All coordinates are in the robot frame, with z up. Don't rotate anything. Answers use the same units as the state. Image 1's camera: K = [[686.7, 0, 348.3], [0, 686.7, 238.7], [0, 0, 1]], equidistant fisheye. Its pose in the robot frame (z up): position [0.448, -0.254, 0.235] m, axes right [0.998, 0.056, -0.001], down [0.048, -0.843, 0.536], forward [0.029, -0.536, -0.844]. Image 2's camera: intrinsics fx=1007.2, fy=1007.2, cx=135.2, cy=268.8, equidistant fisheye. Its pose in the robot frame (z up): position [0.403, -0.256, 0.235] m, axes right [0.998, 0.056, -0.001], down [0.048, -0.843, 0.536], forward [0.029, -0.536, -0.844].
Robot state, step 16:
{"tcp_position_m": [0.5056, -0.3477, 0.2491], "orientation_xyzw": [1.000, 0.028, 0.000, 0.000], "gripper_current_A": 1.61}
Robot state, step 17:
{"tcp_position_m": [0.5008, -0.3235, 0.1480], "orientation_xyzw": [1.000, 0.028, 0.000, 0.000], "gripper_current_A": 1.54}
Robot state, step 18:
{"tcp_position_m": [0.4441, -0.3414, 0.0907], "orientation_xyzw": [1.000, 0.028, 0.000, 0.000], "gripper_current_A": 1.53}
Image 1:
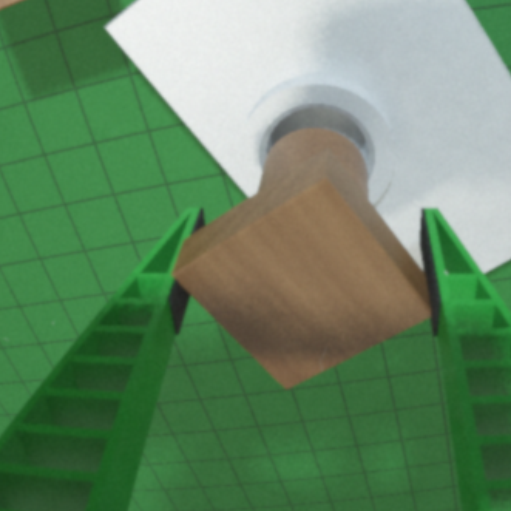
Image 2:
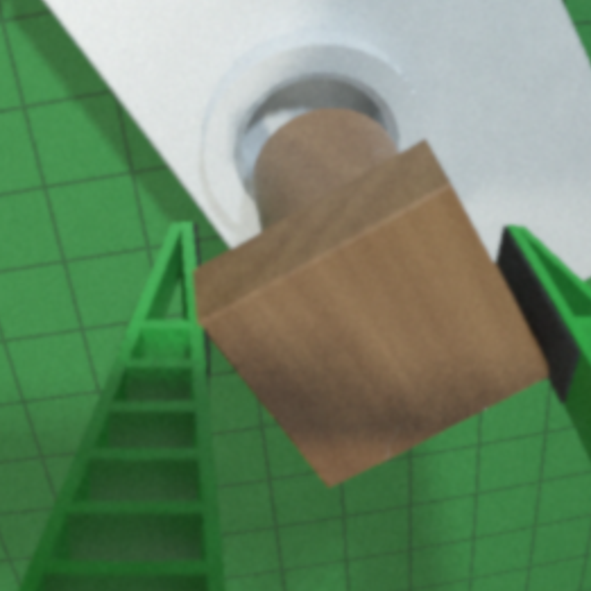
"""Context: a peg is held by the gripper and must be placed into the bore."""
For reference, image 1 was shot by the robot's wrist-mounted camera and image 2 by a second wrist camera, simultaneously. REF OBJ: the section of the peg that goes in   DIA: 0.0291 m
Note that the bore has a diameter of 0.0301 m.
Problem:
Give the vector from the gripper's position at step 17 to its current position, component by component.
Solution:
[-0.0567, -0.0179, -0.0573]
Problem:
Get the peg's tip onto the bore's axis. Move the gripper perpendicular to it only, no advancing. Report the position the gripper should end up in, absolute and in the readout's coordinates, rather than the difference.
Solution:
[0.4441, -0.3414, 0.0907]
